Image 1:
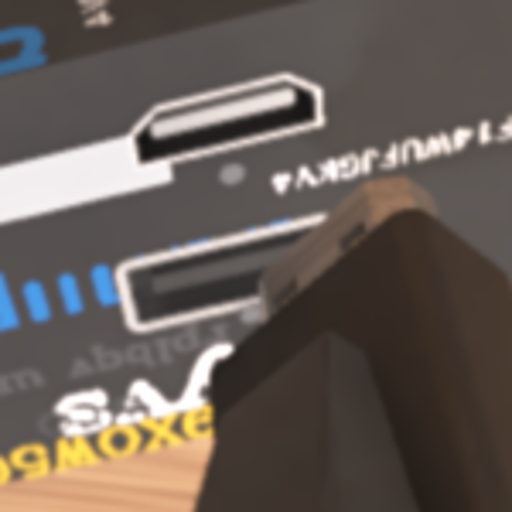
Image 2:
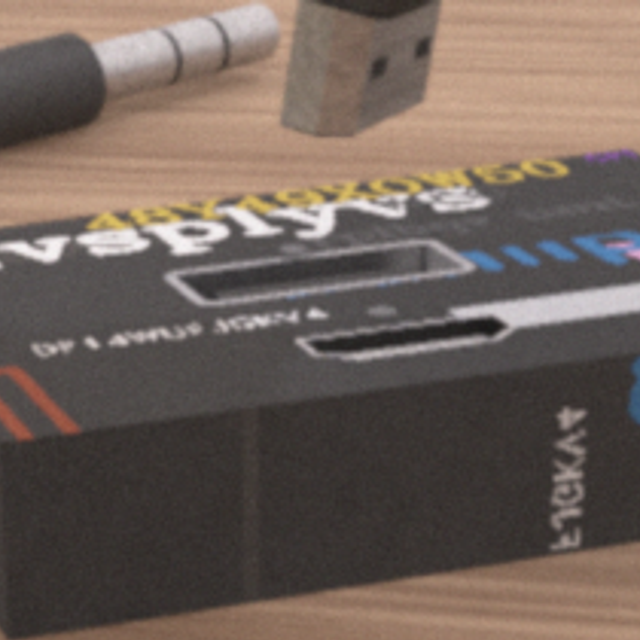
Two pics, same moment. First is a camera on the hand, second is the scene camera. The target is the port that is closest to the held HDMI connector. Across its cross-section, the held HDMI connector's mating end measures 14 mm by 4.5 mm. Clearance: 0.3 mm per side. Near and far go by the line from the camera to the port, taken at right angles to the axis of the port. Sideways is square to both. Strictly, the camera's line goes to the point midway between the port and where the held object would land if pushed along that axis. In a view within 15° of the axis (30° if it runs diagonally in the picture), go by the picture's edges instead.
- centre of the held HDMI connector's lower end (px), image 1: [333, 243]
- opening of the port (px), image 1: [224, 119]
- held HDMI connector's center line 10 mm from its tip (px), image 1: [353, 337]
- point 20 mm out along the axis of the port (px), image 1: [283, 302]
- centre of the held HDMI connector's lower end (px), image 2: [360, 112]
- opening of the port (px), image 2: [411, 338]
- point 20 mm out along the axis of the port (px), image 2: [418, 48]
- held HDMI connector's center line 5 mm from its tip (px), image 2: [372, 38]
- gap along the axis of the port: 16.4 mm
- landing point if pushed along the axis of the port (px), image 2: [356, 350]
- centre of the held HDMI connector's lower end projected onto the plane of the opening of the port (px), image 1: [279, 96]
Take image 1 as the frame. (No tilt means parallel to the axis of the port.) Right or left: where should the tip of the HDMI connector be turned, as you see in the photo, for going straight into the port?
left
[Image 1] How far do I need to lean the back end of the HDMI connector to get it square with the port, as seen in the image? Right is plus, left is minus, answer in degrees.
5°
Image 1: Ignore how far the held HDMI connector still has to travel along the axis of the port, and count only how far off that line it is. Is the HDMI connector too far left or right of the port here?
right
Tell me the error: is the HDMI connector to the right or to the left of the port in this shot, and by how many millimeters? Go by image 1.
To the right, 4.5 millimeters
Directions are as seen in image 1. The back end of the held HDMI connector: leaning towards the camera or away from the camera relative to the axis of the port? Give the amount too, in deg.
towards, 8°
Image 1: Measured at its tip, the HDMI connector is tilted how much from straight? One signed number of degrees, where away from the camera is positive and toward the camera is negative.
+8°
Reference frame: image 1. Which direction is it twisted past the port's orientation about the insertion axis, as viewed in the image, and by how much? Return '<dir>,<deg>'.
counterclockwise,40
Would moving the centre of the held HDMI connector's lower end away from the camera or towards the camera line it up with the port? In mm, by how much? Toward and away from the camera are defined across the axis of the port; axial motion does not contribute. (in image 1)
away, 0.1 mm
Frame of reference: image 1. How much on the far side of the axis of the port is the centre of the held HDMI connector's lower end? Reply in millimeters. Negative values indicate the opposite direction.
-0.1
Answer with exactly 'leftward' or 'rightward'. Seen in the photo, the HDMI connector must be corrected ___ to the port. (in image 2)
rightward
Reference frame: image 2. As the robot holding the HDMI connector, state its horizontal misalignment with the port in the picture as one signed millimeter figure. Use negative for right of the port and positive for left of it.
+3.7 mm
